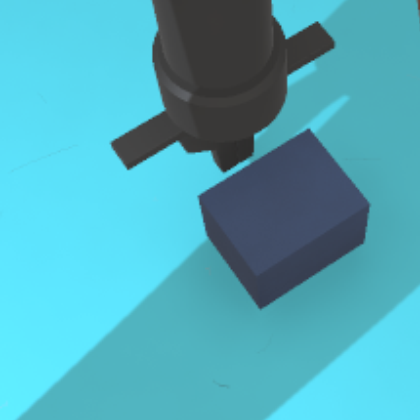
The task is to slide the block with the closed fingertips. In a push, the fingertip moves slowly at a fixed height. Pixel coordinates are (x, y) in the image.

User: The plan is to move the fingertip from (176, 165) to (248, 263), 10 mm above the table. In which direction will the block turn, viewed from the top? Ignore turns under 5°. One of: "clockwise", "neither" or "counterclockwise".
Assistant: counterclockwise

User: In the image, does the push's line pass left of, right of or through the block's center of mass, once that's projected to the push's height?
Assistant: Left of it

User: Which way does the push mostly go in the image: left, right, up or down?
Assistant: down
